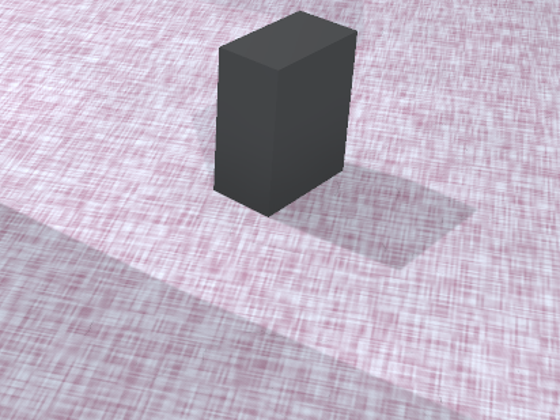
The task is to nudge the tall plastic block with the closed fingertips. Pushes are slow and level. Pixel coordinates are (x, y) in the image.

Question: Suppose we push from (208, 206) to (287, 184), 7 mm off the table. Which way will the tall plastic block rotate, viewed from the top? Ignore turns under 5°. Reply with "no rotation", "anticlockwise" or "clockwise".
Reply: anticlockwise

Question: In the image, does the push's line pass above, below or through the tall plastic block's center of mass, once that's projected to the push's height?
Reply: Below it

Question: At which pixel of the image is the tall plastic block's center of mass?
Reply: (284, 111)

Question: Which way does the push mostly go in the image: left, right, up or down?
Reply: right
